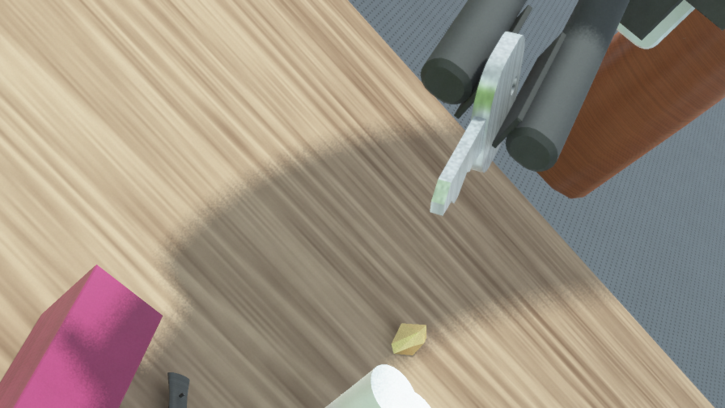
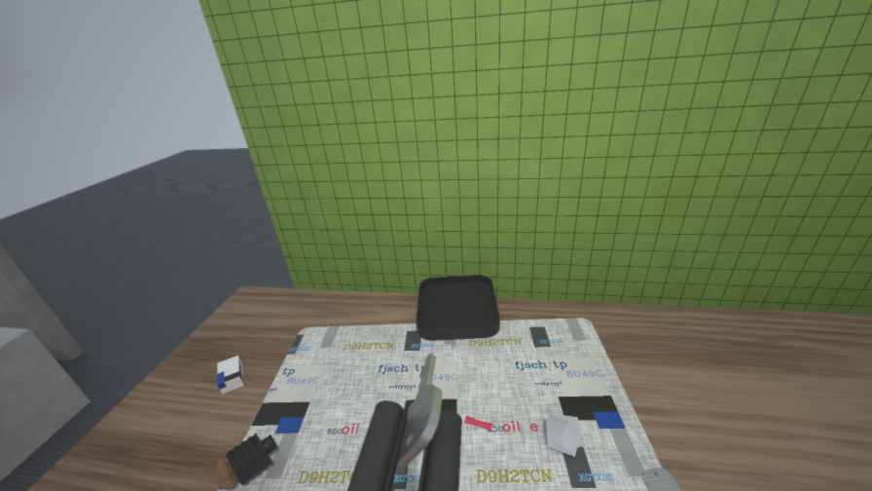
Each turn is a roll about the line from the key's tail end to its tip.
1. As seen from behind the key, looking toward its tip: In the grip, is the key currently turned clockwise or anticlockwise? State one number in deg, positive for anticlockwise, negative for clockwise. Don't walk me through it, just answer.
-28.6
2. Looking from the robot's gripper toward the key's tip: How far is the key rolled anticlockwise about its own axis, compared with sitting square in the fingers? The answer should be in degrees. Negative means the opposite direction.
-28.6
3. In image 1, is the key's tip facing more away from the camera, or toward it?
toward
